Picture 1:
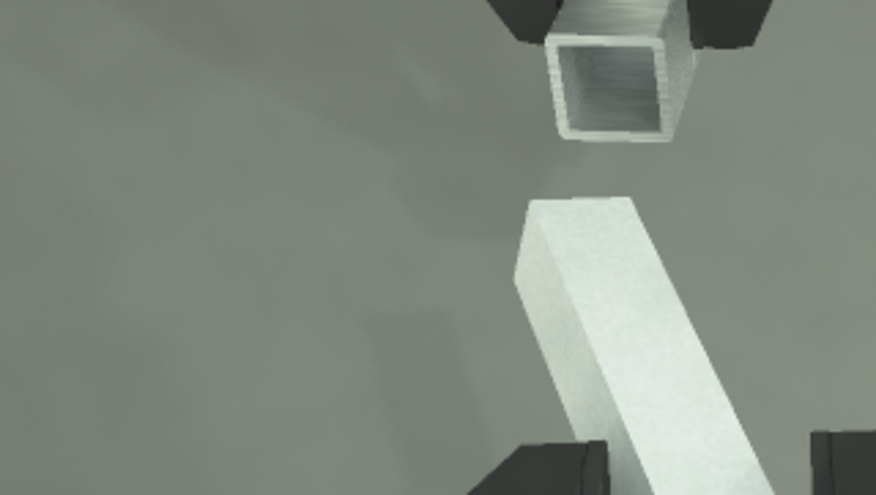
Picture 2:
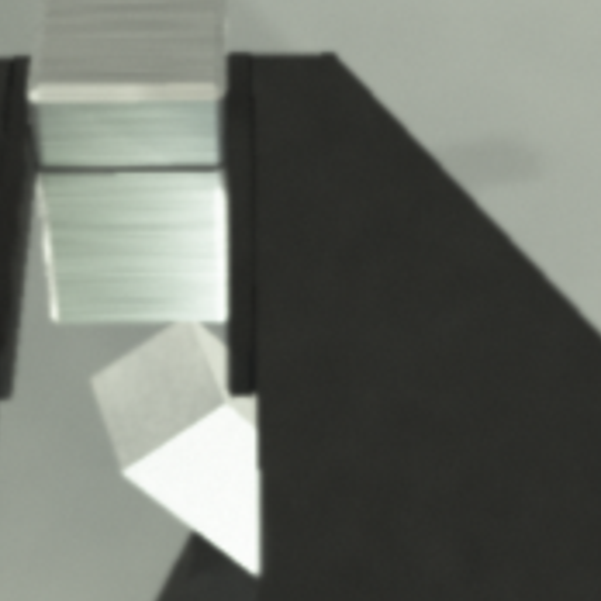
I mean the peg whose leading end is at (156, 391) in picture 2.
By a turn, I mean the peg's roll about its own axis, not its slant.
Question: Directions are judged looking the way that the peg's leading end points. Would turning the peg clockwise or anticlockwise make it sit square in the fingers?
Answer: anticlockwise
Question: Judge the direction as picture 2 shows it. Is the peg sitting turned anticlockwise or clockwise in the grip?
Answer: anticlockwise
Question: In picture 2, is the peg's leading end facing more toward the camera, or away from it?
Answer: toward
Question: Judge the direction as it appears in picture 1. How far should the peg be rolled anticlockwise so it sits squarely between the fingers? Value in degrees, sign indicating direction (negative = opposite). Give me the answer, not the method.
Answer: 18.9
